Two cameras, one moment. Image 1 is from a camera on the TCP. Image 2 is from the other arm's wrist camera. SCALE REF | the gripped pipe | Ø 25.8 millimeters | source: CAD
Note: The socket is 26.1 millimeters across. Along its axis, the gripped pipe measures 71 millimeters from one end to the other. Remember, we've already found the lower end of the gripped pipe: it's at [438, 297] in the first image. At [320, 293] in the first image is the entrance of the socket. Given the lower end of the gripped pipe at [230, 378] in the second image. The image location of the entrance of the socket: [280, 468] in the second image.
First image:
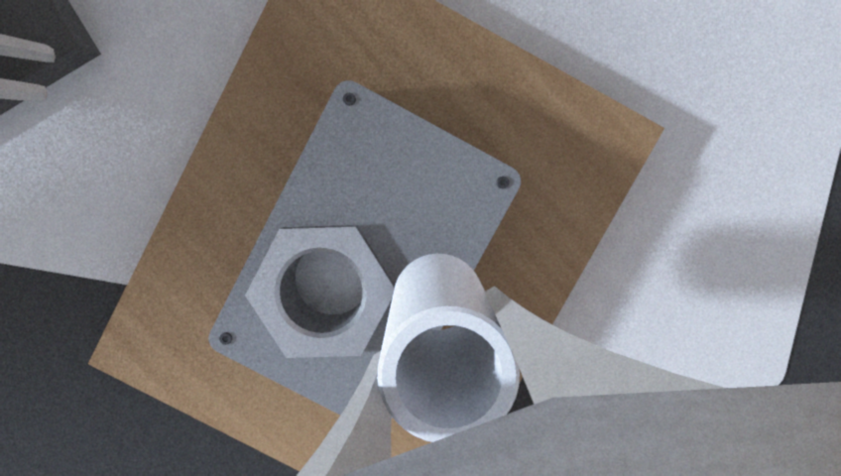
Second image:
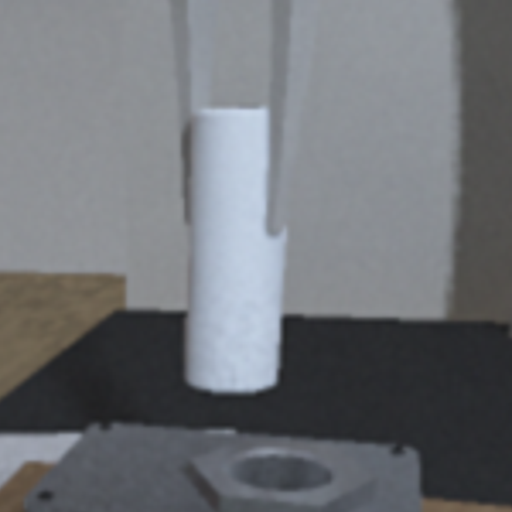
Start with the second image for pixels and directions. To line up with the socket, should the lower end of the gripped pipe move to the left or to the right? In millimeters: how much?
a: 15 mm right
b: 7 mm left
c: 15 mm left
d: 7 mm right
a
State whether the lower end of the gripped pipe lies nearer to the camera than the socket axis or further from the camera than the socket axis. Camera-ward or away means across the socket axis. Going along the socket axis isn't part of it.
Further
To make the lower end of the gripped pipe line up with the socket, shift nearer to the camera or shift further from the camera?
Nearer
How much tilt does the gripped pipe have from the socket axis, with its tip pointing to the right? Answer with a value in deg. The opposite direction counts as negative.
0
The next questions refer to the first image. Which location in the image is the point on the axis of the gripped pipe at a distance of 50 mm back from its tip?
[444, 344]
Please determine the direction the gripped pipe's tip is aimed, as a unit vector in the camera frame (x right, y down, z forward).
[0.00, -0.11, 0.99]
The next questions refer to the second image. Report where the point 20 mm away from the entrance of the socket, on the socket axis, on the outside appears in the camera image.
[285, 394]
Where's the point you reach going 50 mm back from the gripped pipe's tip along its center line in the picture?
[239, 195]
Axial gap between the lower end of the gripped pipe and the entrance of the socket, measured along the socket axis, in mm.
14 mm
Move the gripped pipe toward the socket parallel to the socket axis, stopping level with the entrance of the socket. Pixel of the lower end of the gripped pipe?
[228, 423]
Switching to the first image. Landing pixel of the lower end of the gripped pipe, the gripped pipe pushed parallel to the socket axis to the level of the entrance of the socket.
[437, 288]
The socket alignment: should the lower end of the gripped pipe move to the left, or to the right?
Left
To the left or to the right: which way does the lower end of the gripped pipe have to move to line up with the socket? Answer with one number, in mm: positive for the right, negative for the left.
-36
